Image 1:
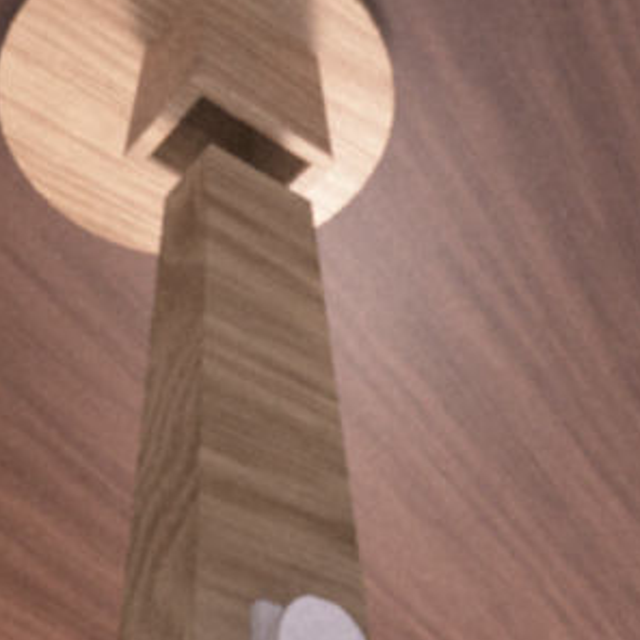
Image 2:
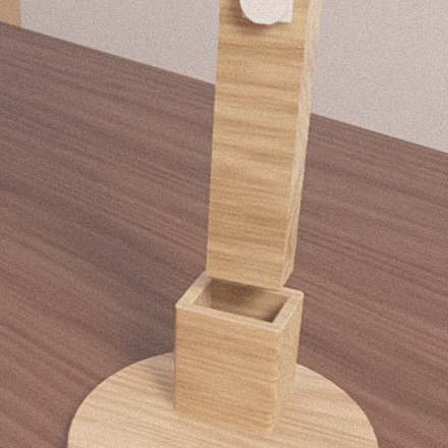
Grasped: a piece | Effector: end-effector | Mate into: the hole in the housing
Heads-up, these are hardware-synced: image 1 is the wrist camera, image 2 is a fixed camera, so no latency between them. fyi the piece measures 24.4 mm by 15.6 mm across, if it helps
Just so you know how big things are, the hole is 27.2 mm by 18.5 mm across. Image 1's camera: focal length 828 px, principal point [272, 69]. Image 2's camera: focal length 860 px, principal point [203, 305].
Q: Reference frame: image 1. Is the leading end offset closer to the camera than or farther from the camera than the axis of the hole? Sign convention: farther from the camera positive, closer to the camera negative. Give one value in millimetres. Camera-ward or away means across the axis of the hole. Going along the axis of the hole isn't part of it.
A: +1
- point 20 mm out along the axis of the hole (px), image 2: [244, 244]
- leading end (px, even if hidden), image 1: [238, 196]
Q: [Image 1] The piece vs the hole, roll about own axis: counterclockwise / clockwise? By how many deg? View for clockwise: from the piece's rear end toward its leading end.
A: counterclockwise, 1.6°
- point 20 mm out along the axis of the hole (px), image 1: [227, 226]
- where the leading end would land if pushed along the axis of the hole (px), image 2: [247, 300]
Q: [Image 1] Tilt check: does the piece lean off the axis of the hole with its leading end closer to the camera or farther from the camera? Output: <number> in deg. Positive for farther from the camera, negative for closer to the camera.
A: +1.2
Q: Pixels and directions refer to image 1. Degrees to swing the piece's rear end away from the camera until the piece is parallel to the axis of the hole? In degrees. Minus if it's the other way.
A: +1.2
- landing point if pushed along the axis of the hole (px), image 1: [238, 166]
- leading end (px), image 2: [249, 274]
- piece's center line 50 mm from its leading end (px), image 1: [242, 414]
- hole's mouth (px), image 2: [240, 298]
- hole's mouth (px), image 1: [228, 160]
